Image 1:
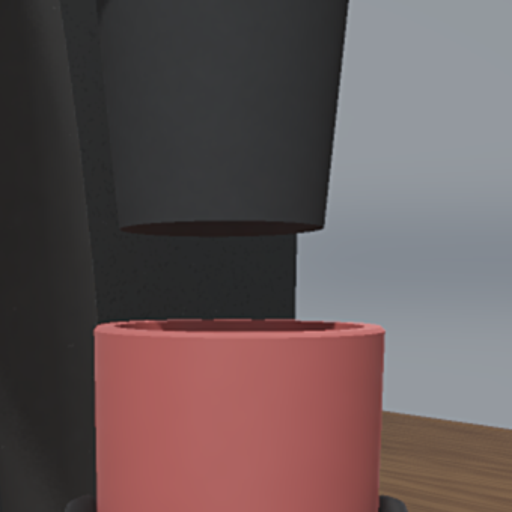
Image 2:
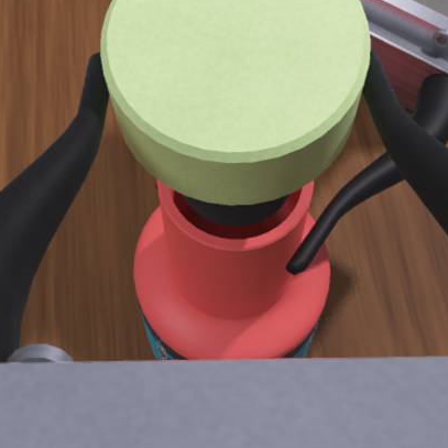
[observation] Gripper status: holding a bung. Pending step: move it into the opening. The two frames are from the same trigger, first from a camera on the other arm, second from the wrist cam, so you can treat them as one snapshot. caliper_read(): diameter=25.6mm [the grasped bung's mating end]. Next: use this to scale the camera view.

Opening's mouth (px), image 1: [238, 325]
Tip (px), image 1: [221, 229]
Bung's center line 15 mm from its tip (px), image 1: [222, 77]
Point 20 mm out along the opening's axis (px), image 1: [241, 122]
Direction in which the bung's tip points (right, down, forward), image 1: [0.00, 0.98, 0.18]
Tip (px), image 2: [235, 169]
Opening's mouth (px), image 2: [235, 174]
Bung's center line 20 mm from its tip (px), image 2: [235, 120]
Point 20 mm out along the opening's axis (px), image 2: [237, 125]
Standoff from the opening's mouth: 10 mm
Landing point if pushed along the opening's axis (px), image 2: [234, 190]
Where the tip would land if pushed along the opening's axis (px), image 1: [220, 324]
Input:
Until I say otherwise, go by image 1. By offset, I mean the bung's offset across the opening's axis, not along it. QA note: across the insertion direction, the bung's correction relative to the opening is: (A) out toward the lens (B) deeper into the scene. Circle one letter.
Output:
A
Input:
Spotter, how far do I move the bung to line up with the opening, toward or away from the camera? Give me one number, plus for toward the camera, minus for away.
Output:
+3 mm
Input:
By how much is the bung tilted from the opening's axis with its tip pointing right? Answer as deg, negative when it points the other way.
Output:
0
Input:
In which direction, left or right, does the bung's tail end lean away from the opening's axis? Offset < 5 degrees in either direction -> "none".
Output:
none
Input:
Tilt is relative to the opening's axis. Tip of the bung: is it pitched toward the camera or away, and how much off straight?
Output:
Toward, 3°
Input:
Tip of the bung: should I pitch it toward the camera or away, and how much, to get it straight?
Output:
Away, 3°
